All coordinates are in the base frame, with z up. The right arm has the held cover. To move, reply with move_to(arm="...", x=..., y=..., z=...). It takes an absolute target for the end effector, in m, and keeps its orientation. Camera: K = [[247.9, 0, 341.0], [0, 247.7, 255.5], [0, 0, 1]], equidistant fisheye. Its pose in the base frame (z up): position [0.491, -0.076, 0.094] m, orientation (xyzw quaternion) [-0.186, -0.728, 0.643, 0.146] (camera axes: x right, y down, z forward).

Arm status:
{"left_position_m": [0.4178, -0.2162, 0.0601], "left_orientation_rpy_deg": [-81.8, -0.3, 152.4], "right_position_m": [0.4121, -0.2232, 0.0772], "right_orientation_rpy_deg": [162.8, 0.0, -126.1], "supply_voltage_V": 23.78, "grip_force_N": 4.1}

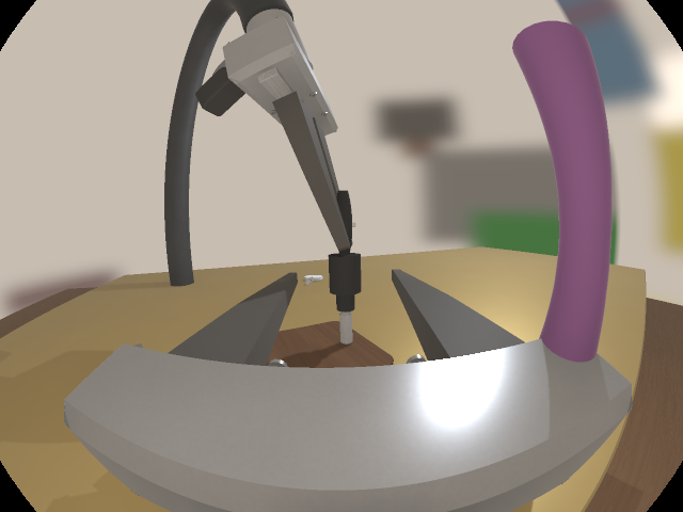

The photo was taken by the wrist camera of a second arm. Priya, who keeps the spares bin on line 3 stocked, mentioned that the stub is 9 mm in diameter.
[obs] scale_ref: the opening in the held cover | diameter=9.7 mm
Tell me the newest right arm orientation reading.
[162.8, 0.0, -126.1]
